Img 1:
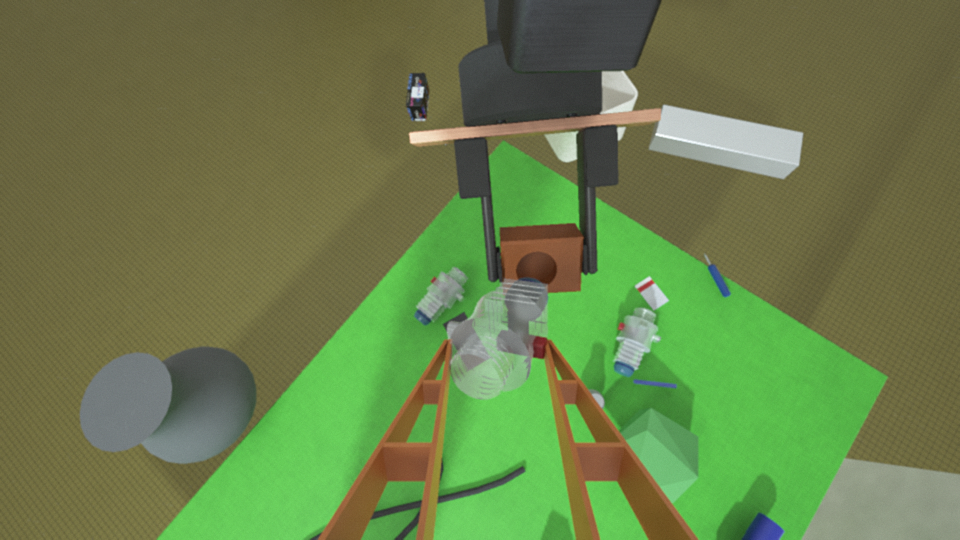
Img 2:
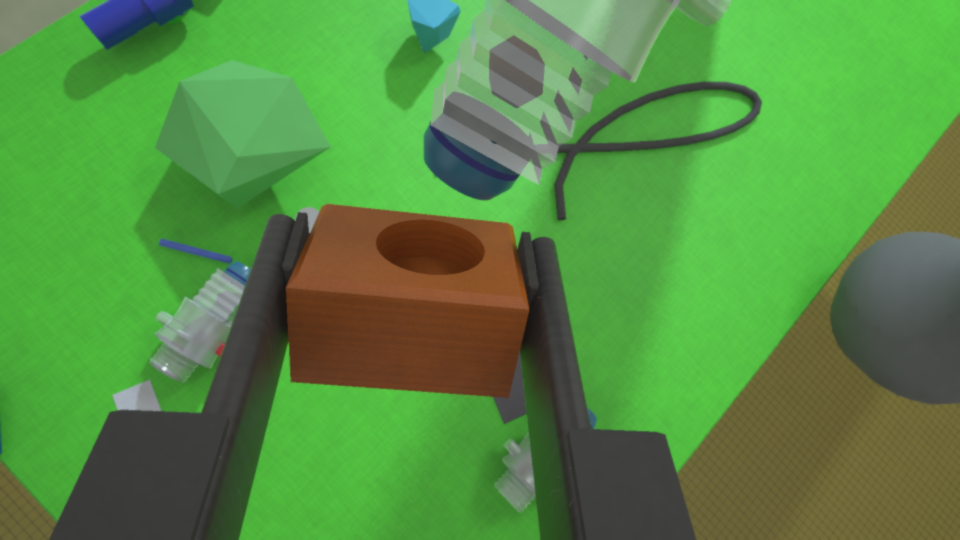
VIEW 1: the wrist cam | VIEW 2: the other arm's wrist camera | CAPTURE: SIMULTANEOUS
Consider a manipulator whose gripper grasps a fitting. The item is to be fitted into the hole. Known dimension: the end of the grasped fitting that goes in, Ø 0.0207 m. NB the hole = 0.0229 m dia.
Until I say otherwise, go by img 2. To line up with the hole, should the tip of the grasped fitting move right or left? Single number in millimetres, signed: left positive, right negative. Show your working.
Tip at (459, 175), hole at (431, 245)
Gap along the axis ≈ 14.0 mm
Pushed straight in, it lands at (451, 234)
Its miss has a component of 19.0 px right
Scale that way ≈ 4.67 px/mm
Offset = 19.0 / 4.67 = 4.1 mm
So: 4.1
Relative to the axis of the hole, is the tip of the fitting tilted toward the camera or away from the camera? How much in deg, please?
0°
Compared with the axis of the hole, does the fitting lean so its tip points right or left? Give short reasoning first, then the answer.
Tip at (459, 175)
30 mm back along its center line: (540, 42)
If it were straight, that would be at (479, 19)
The difference has a component of 64.0 px right
At about 5.53 px/mm, that's 64.0 / 5.53 = 11.6 mm
Its tail end leans asin(11.6 / 30) = 23° that way, so its tip points left
So: left
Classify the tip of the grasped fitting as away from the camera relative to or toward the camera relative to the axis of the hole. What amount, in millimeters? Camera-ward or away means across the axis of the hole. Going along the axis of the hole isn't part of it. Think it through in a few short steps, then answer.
Img 2: tip at (459, 175), hole at (431, 245)
Img 1: tip at (531, 291), hole at (536, 270)
Let g be the gap along the axis, d the offset away from img 2's camera, and s the offset to the right in img 2
s ≈ 4.1 mm
In img 2 it looks 15.0 mm out along the axis: 0.87 g + 0.5 d - 0.01 s = 15.0
In img 1 it looks 10.4 mm out along the axis: 0.45 g + 0.87 d - 0.23 s = 10.4
Solving: g = 13.9 mm, d = 5.8 mm
So: away, 5.8 mm
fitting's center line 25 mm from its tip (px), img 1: (516, 315)
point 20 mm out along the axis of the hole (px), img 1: (540, 287)
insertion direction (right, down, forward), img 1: [0.00, -0.45, 0.89]
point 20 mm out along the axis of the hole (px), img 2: (441, 155)
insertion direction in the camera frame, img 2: [-0.14, 0.84, 0.52]
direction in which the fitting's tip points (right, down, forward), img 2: [-0.51, 0.73, 0.45]
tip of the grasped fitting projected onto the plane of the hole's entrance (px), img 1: (529, 280)
